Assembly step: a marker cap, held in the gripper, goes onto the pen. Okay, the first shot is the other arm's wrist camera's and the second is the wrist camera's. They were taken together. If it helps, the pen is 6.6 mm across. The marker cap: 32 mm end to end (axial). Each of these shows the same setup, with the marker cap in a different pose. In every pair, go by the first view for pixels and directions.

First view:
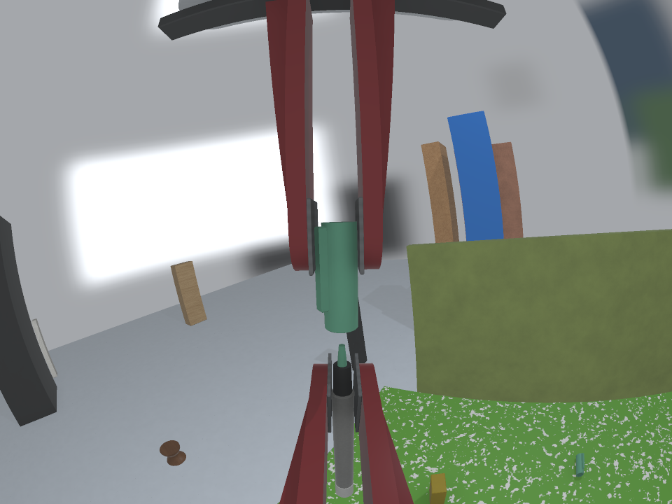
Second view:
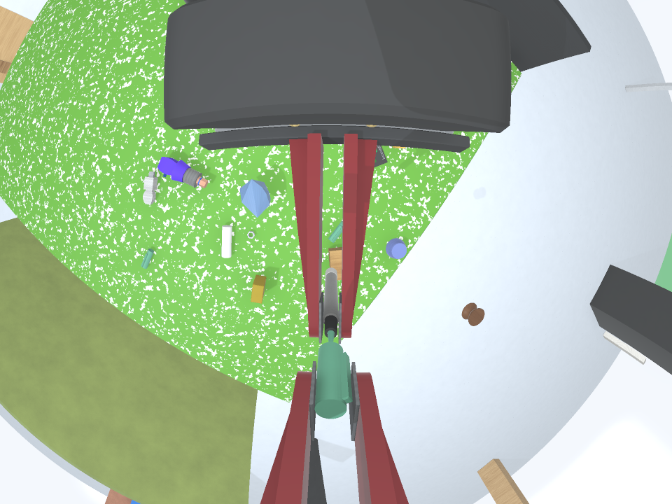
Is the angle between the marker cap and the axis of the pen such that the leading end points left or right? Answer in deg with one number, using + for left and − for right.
0
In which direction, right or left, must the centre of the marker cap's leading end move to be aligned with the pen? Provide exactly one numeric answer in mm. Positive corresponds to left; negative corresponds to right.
0.0
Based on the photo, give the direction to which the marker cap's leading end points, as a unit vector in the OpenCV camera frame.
[0.03, 0.99, 0.13]

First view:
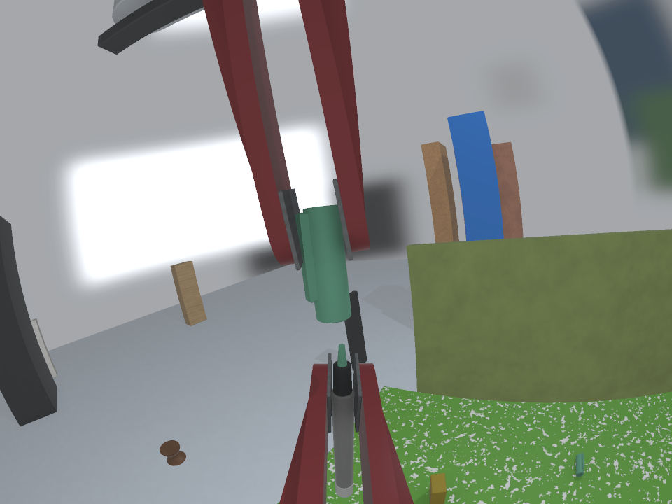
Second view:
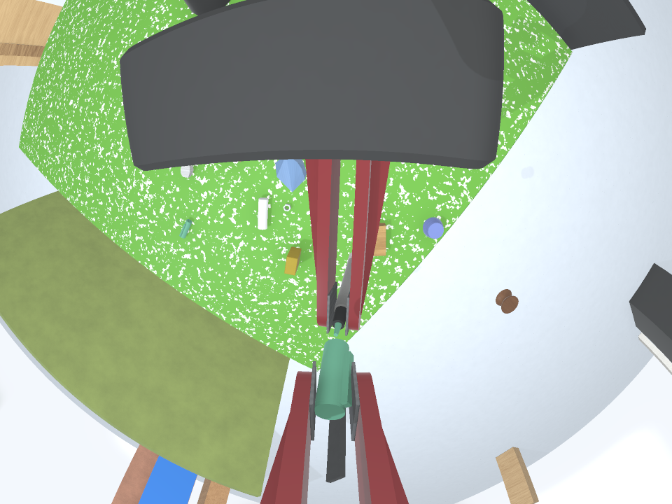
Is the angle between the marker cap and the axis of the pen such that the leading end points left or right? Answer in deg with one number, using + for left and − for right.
-5
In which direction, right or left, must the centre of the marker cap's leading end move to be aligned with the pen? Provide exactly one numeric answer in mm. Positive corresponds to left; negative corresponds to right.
-2.1
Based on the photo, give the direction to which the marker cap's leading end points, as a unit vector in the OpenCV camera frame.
[0.11, 0.99, 0.13]
